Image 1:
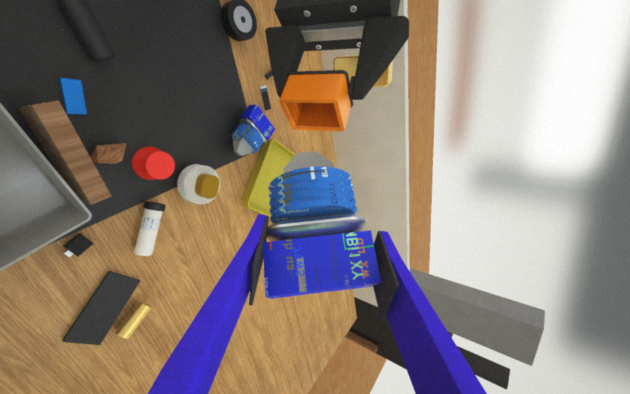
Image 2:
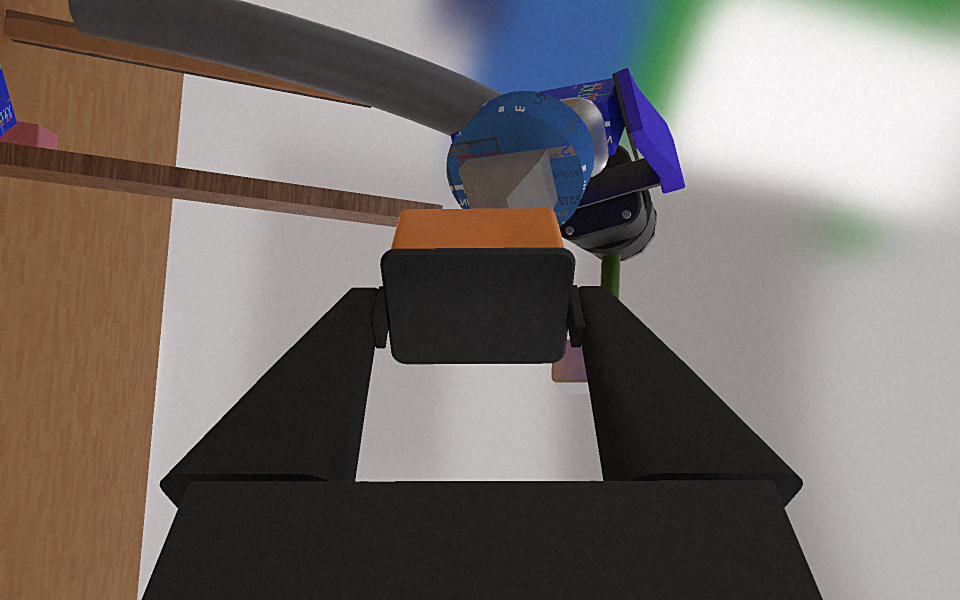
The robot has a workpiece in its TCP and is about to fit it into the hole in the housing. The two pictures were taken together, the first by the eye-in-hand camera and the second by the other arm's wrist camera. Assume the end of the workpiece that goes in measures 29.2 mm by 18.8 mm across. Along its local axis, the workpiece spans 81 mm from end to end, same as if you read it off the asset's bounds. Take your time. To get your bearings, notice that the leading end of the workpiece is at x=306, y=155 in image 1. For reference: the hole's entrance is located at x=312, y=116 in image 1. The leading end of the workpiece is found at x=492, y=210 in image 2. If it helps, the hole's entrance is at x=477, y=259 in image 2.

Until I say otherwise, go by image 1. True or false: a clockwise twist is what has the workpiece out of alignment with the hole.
True

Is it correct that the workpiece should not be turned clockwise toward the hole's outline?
Yes

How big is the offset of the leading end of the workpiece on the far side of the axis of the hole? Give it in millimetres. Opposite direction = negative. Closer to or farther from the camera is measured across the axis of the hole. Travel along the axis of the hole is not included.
-2.5

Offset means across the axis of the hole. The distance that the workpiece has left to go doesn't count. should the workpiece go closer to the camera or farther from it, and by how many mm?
farther from the camera, 2.5 mm

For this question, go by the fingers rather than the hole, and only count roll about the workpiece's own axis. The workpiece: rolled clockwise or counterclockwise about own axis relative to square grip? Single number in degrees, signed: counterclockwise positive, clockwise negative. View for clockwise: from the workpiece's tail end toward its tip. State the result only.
+7.0

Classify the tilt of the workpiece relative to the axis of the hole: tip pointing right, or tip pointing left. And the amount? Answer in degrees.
20.9° left

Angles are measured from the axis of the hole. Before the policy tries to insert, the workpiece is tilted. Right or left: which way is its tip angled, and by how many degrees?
Left, 20.9 degrees
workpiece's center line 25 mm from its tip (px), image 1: x=311, y=191
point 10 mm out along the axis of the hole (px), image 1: x=308, y=128
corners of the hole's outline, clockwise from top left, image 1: x=284, y=103, x=332, y=104, x=339, y=128, x=295, y=126
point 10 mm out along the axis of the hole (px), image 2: x=477, y=241
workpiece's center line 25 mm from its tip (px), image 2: x=515, y=174
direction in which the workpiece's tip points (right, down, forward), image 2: [-0.35, 0.63, -0.70]
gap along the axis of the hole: 31.6 mm
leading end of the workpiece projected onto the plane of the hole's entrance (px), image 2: x=495, y=260
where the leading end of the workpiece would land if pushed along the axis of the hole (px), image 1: x=319, y=116
